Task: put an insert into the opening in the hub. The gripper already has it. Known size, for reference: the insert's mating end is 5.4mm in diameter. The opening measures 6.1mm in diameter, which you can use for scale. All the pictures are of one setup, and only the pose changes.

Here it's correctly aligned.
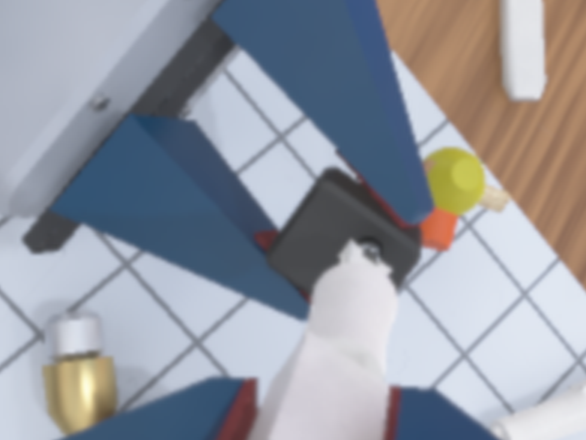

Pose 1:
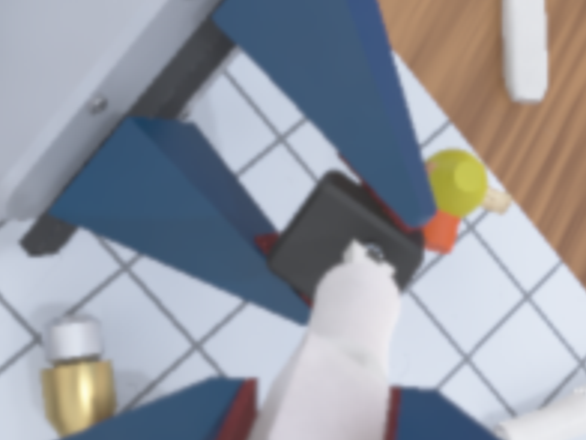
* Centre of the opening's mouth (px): (370, 253)

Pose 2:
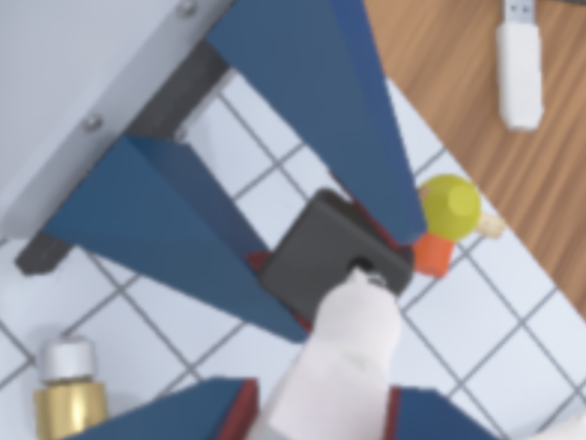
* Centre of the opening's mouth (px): (360, 270)

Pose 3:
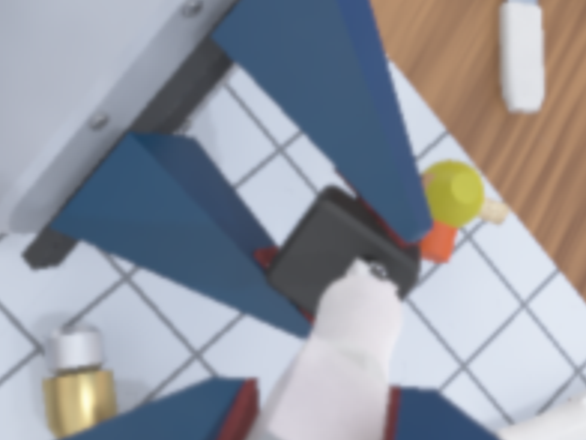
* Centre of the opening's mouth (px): (367, 268)
